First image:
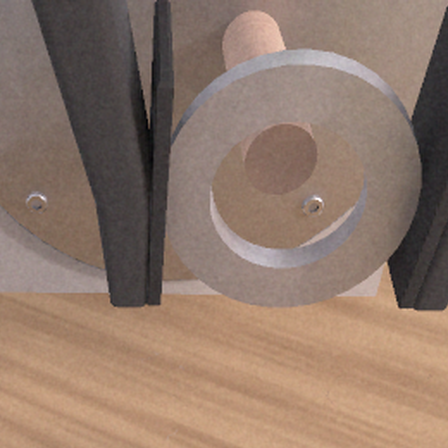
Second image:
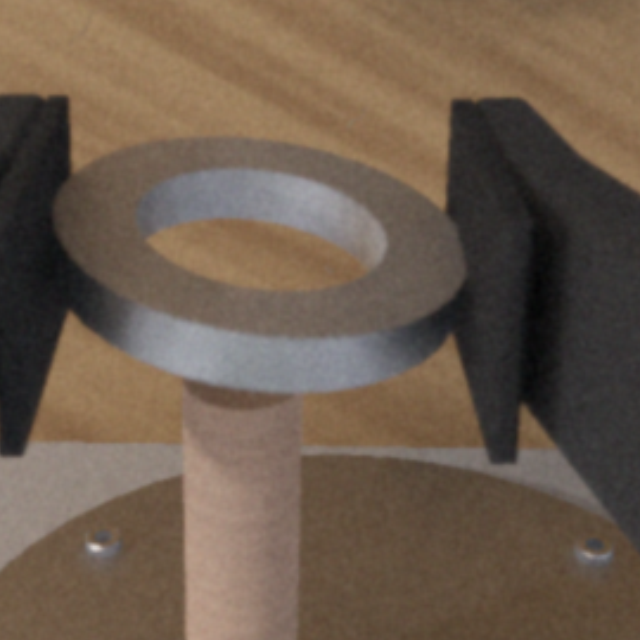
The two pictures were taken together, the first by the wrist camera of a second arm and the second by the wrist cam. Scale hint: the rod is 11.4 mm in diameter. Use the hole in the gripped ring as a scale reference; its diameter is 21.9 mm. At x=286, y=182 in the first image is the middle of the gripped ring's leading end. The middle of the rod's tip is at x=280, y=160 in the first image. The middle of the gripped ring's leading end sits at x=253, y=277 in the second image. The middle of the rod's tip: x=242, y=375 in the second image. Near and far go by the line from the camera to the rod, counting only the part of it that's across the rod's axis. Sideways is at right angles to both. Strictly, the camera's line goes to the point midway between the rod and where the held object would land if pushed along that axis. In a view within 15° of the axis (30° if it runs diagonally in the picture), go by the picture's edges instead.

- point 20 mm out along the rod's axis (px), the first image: x=297, y=226
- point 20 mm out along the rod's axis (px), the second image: x=243, y=185
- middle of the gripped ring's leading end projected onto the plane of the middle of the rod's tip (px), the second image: x=252, y=391
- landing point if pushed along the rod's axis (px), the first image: x=277, y=143

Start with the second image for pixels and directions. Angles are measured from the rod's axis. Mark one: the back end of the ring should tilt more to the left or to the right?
left

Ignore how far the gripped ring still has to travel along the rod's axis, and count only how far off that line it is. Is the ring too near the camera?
Yes

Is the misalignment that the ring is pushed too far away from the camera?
No

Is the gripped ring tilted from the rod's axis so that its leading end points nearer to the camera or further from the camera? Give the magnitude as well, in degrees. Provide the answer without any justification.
0°
